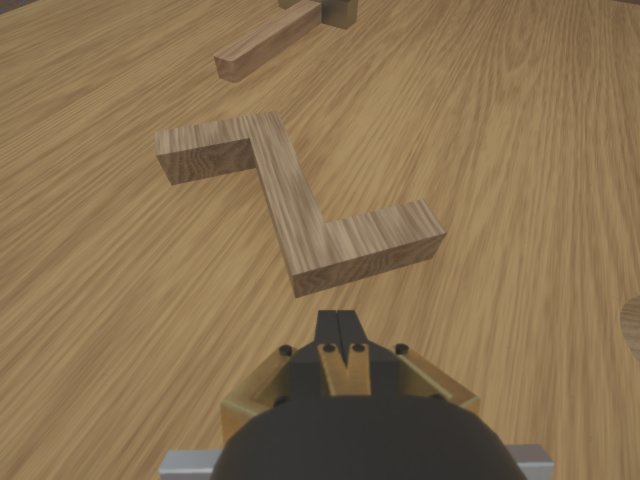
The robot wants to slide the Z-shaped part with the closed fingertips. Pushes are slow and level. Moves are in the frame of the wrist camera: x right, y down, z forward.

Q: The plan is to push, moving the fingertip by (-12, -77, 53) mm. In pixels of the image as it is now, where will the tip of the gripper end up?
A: (313, 183)

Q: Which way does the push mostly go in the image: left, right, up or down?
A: up

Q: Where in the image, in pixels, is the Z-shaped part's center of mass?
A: (285, 191)

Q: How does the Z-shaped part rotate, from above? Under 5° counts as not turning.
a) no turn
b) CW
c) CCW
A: c
